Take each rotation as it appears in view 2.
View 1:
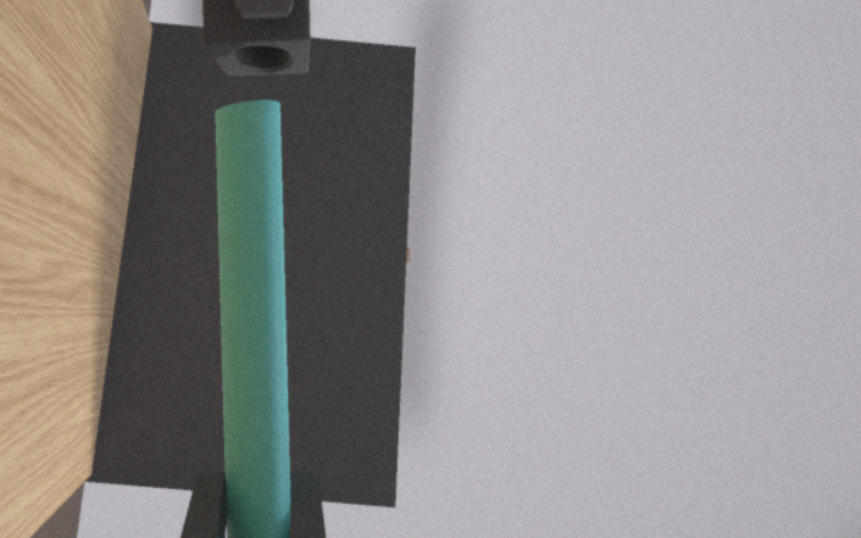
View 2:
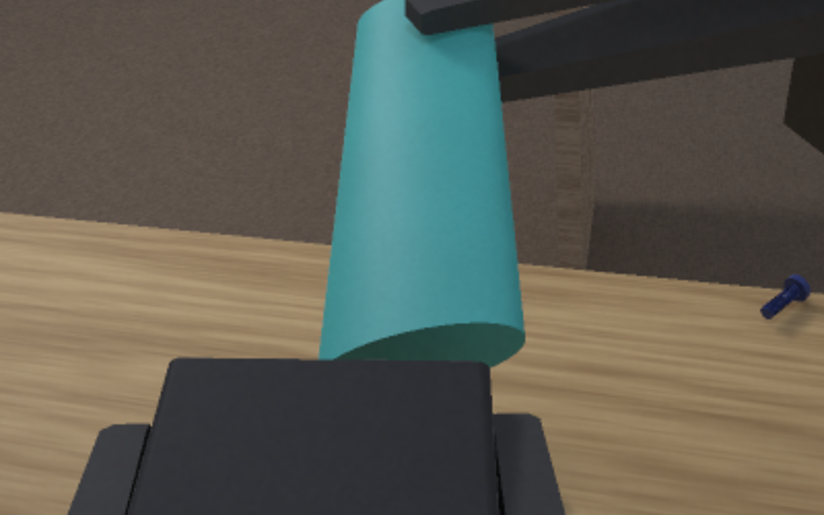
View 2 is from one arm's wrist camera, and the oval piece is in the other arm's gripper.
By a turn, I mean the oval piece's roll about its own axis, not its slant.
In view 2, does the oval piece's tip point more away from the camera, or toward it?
Toward
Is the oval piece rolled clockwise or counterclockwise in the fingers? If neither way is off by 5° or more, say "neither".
Counterclockwise
